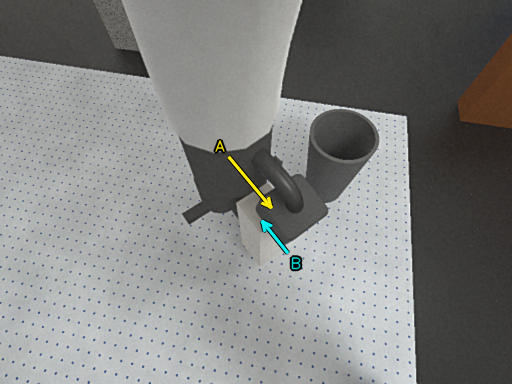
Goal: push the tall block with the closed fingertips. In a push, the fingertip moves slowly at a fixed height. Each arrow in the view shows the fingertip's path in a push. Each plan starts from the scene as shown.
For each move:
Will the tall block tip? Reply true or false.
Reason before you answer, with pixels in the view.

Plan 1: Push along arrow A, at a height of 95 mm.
Center of mass: (263, 229)
Path: (229, 157) to (270, 206)
The push is 95 mm up, and the edge of the base is 18 mm past the center of mass.
Tipping takes table friction over about 0.2, and most tables have more.
Answer: true

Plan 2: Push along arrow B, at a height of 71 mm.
Center of mass: (263, 229)
Path: (287, 252) to (262, 221)
The push is 71 mm up, and the edge of the base is 17 mm past the center of mass.
Tipping takes table friction over about 0.2, and most tables have more.
Answer: true
